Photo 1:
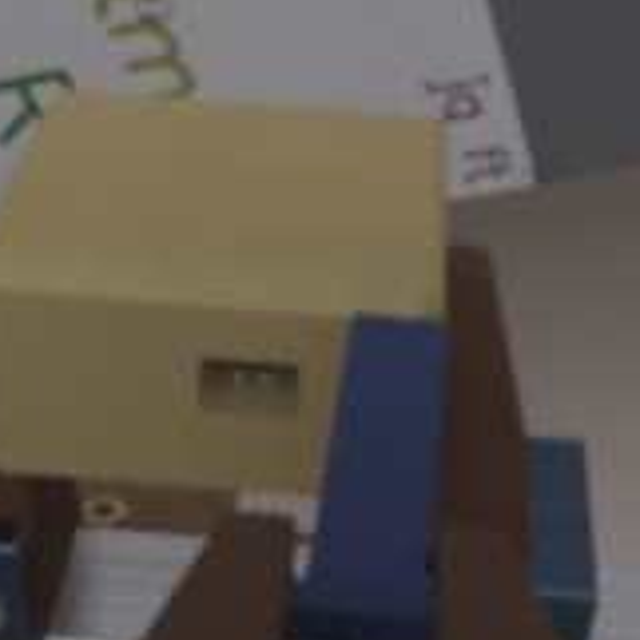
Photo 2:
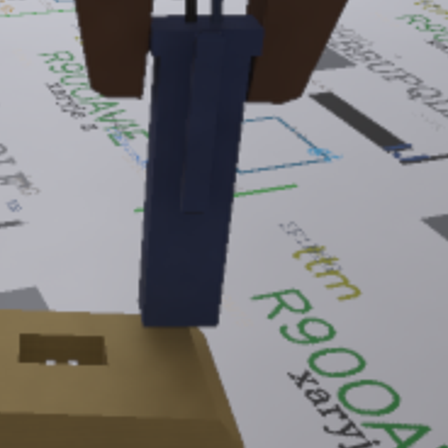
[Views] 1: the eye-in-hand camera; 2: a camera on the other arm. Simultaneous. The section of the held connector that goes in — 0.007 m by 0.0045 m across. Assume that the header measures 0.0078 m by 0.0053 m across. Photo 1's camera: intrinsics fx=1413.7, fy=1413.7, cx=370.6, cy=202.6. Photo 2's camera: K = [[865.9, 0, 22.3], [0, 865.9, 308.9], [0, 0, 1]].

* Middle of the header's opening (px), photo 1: (249, 388)
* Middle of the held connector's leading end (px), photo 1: (398, 337)
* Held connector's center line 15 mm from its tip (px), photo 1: (378, 485)
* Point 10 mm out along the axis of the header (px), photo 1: (231, 477)
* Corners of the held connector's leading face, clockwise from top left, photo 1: (353, 308), (448, 318), (443, 365), (350, 355)
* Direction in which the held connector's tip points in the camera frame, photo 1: [0.10, -0.57, 0.82]
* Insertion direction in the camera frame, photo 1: [0.05, -0.51, 0.86]
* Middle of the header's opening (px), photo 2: (62, 349)
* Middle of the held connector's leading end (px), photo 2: (176, 316)
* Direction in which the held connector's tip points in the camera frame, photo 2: [0.02, 0.85, 0.52]
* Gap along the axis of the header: 0 mm
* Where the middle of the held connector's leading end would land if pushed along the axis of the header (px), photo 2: (176, 320)
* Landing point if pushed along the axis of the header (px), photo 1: (398, 333)

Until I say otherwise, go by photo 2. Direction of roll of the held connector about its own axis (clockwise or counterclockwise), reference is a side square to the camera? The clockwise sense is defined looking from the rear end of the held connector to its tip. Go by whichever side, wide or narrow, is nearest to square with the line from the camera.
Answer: Counterclockwise

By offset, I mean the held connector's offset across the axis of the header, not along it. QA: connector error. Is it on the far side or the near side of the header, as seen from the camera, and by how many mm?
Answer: Far side, 8 mm

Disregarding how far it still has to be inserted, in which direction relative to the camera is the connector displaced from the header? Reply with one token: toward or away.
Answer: away

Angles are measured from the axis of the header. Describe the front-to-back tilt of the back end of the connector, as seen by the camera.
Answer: Leaning toward the camera

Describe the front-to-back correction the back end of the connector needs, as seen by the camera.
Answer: Leaning away from the camera

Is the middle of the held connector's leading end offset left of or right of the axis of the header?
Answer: Right

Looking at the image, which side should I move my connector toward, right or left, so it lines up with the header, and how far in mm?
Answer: Left, 10 mm

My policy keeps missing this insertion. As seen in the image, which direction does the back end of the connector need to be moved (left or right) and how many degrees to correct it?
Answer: Right, 2 degrees

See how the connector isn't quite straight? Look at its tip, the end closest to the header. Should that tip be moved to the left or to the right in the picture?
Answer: Left

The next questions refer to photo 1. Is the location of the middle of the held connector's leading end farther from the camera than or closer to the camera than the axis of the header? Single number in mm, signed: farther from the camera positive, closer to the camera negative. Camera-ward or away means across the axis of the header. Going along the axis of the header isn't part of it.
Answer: -7

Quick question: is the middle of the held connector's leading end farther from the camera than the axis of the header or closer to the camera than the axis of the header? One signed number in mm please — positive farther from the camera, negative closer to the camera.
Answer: -7

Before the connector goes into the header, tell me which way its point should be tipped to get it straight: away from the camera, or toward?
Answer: Away

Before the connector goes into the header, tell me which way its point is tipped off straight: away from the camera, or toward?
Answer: Toward
